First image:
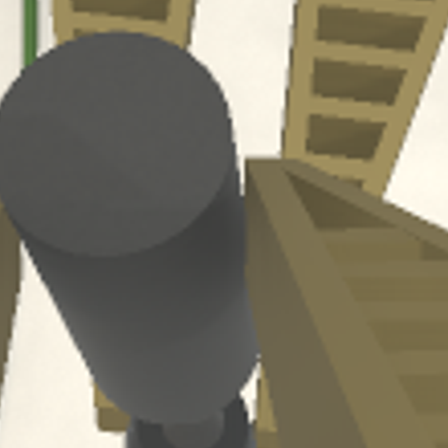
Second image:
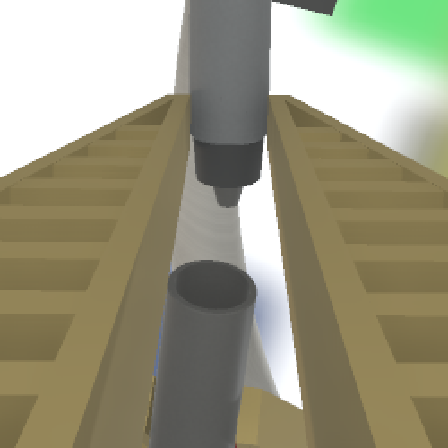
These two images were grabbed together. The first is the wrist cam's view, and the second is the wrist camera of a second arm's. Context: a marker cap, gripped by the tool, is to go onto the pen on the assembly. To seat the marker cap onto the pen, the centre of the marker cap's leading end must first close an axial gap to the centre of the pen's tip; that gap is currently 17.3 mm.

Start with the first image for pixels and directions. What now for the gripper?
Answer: Tilt the marker cap's rear end 7° right and 3° away from the camera, pivoting on its leading end. Move the marker cap 3 mm right and 2 mm toward the camera. Then slide it straight on.
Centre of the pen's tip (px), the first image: (194, 404)
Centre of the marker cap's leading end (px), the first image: (172, 334)
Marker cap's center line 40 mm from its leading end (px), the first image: (122, 179)
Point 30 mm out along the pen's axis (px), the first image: (203, 305)
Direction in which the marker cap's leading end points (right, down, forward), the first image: [0.12, 0.52, 0.85]
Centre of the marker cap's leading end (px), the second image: (212, 284)
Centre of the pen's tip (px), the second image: (227, 203)
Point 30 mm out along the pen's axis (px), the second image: (226, 336)
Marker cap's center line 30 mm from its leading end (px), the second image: (196, 407)
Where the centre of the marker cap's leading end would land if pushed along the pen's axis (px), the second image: (213, 205)
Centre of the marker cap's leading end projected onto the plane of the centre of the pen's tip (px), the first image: (169, 388)
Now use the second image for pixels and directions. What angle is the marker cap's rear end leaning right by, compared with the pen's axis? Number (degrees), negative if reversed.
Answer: -6
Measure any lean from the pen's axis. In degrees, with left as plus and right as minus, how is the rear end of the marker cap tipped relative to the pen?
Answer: +6°
